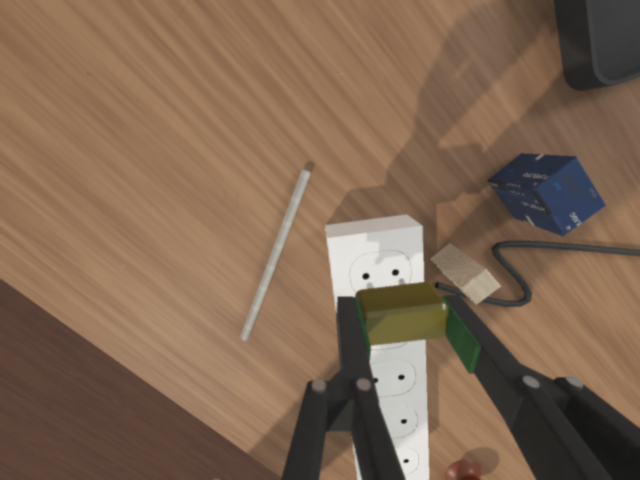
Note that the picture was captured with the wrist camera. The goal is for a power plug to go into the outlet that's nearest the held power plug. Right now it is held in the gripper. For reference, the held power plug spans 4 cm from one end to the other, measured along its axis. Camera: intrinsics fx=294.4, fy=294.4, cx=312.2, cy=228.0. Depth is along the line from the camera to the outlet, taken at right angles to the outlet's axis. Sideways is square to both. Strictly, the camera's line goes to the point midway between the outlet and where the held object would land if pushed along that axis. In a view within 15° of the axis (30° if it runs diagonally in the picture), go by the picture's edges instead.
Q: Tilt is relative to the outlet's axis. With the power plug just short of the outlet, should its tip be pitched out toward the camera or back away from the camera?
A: Back away from the camera
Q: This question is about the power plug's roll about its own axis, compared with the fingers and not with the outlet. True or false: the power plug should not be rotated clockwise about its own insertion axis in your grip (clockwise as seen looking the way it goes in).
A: False
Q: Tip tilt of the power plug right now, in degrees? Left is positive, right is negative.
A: -2°
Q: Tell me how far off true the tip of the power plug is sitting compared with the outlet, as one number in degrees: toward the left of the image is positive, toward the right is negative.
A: -2°
